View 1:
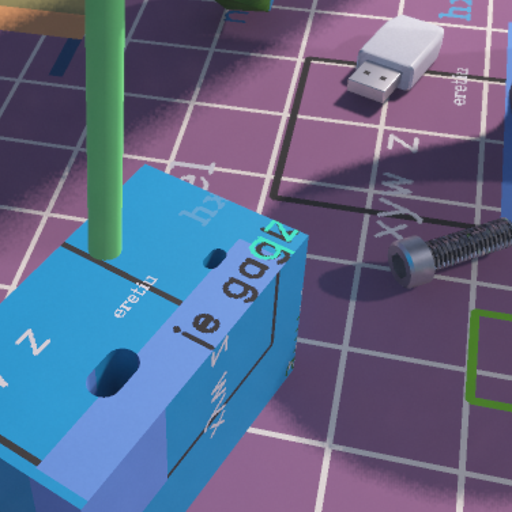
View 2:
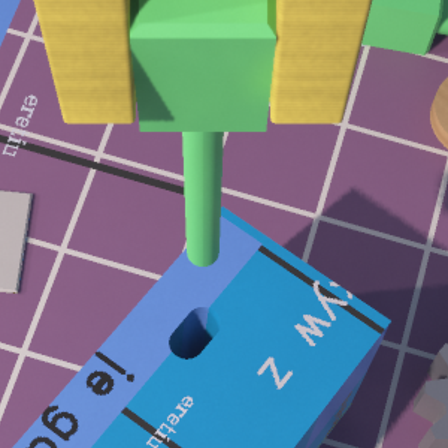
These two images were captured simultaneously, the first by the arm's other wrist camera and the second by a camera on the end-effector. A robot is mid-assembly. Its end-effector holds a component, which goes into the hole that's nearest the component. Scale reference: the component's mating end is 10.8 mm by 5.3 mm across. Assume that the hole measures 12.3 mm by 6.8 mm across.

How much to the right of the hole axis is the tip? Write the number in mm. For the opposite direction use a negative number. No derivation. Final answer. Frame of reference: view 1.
0.6
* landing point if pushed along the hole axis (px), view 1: (116, 374)
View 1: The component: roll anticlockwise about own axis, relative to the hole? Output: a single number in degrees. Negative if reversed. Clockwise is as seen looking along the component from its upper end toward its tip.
36.9
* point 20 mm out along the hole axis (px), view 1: (106, 301)
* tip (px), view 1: (104, 239)
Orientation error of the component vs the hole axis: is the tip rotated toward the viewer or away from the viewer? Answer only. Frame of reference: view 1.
toward
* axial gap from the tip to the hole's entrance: 35.8 mm
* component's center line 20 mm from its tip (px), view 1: (104, 133)
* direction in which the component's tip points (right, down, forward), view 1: [0.00, 0.79, 0.62]
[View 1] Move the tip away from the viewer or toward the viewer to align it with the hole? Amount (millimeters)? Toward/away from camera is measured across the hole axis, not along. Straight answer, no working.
0.5 mm away
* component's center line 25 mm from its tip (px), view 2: (203, 167)
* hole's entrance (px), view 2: (195, 332)
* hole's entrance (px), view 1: (113, 372)
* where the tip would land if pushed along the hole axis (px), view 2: (191, 330)
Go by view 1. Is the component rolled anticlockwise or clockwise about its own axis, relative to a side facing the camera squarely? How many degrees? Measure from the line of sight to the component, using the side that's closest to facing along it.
0.0°
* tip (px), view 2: (203, 235)
